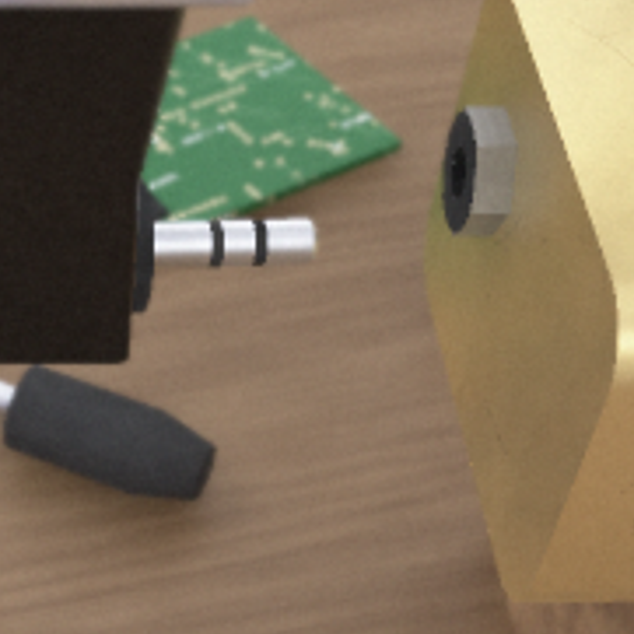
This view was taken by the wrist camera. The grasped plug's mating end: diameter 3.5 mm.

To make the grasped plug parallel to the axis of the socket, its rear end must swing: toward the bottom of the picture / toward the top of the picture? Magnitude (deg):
Up, 1°
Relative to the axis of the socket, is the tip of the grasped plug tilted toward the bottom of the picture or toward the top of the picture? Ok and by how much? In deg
Up, 1°
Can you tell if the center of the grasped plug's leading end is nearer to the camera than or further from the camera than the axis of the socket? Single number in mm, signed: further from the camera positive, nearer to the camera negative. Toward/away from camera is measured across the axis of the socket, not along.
-1.8
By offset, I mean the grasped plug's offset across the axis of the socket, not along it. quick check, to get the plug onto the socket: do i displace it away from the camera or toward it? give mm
away from the camera, 1.8 mm
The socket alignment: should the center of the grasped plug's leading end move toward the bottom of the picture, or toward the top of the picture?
Up
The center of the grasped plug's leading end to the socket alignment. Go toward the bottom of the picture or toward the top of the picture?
Up
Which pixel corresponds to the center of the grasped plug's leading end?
[313, 241]
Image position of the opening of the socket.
[459, 172]
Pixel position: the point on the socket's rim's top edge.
[460, 146]
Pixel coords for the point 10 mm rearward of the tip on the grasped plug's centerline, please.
[190, 245]
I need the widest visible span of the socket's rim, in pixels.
53 px
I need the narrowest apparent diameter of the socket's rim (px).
14 px
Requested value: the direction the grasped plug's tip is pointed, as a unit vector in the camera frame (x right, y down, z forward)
[0.99, -0.06, 0.13]
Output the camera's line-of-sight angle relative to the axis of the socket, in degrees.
74°
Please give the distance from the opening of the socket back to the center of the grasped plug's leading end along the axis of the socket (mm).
11.9 mm
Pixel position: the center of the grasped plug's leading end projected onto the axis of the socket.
[311, 173]
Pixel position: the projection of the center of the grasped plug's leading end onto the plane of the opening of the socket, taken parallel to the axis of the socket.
[461, 240]
